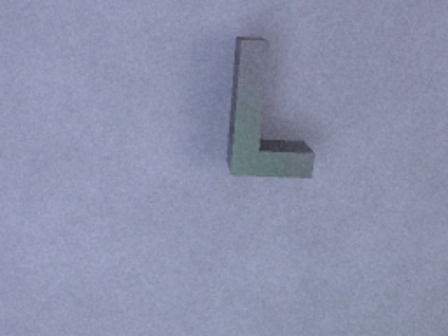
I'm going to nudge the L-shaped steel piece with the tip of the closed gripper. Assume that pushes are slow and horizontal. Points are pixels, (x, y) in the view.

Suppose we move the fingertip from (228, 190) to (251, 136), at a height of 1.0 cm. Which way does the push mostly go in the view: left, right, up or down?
up

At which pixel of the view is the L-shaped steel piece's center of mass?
(256, 122)

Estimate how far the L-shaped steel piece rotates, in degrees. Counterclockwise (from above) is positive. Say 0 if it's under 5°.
0
